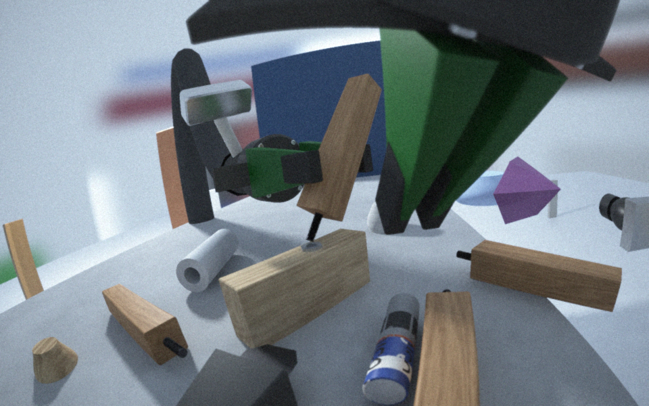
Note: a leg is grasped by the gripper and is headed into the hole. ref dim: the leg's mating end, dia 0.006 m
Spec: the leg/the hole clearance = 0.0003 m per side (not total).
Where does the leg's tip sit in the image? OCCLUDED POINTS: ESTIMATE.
(309, 240)
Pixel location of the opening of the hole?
(311, 245)
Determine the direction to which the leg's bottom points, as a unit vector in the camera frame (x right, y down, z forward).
[-0.33, 0.93, -0.19]
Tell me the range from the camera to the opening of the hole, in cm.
17.8 cm
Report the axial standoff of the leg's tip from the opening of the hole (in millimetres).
3
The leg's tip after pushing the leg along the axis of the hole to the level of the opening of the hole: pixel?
(310, 244)
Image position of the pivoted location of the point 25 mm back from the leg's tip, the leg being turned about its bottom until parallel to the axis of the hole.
(303, 203)
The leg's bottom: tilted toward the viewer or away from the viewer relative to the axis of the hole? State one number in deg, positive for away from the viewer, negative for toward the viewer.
-20
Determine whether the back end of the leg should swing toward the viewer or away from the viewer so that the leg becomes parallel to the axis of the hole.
toward
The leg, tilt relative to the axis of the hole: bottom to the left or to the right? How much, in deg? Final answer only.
28 degrees left
